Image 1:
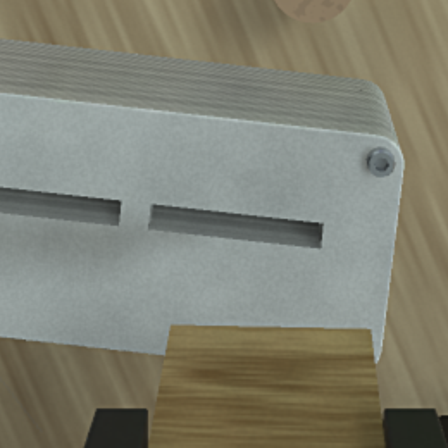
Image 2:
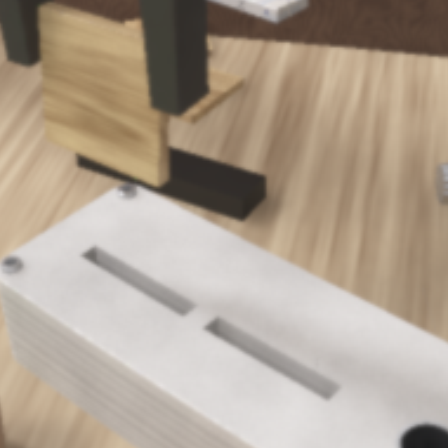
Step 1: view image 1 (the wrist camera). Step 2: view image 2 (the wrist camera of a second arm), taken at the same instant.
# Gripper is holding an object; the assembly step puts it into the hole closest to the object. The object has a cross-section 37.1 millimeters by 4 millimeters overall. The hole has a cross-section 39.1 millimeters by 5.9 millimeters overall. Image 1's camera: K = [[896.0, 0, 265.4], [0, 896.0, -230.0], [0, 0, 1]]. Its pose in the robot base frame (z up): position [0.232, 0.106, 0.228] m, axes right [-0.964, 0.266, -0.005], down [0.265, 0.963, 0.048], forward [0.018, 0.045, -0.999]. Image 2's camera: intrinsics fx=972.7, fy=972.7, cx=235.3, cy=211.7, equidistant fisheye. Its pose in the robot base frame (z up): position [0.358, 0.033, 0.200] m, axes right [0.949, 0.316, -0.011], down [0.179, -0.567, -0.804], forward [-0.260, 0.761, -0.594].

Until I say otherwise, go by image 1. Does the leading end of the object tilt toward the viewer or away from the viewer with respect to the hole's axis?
toward
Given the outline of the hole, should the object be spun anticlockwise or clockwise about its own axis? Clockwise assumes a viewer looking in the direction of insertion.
clockwise
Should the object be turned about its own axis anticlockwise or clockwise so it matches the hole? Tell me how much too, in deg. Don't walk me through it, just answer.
6° clockwise
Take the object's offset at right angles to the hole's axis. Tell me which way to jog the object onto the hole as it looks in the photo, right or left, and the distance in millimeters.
Left, 7.8 millimeters
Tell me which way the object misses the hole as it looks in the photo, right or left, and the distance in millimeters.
Right, 7.8 millimeters
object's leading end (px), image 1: (270, 335)
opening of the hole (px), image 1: (235, 226)
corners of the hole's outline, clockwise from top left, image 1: (150, 203), (323, 223), (320, 248), (147, 229)
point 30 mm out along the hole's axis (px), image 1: (229, 313)
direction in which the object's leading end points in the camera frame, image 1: [0.03, -0.12, 0.99]
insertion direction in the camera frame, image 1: [0.01, -0.05, 1.00]
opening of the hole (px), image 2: (136, 279)
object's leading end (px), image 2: (104, 159)
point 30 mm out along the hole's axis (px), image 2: (128, 187)
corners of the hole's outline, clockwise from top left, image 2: (79, 255), (95, 245), (198, 305), (183, 317)
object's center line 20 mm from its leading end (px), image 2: (102, 88)
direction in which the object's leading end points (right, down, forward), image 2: [-0.05, 0.83, 0.56]
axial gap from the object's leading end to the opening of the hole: 35.0 mm
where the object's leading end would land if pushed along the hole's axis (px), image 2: (116, 267)
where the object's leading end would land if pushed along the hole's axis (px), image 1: (270, 230)
